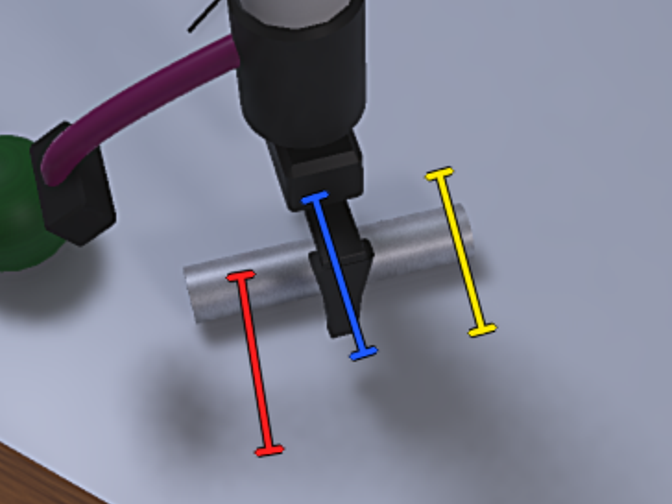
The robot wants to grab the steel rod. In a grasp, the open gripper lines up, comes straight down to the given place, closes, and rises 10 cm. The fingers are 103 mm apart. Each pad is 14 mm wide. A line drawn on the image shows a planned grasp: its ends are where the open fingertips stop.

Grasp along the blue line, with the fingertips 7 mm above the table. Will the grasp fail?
No.
